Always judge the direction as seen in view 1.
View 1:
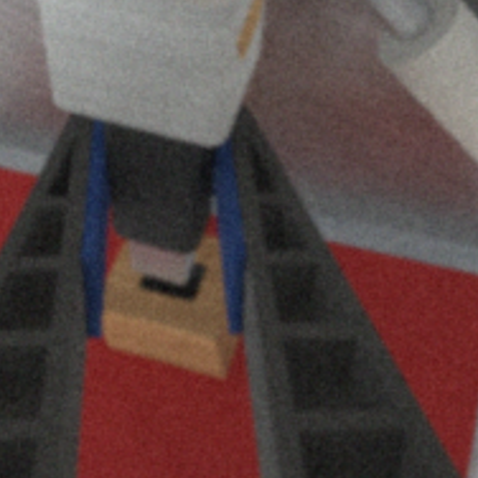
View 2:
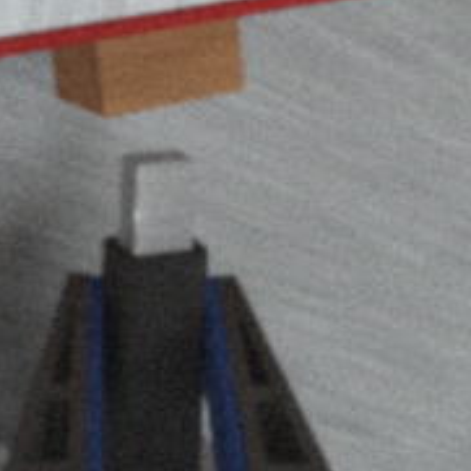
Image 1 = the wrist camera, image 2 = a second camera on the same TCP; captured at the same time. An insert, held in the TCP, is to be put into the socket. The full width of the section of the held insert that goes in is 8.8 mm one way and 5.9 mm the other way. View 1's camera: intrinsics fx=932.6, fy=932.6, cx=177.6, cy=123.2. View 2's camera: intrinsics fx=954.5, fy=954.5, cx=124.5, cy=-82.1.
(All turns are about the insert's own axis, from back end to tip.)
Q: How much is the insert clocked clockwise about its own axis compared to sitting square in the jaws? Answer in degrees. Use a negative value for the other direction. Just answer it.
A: +20
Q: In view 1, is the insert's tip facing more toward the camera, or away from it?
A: away
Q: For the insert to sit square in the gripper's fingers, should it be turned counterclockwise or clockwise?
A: counterclockwise
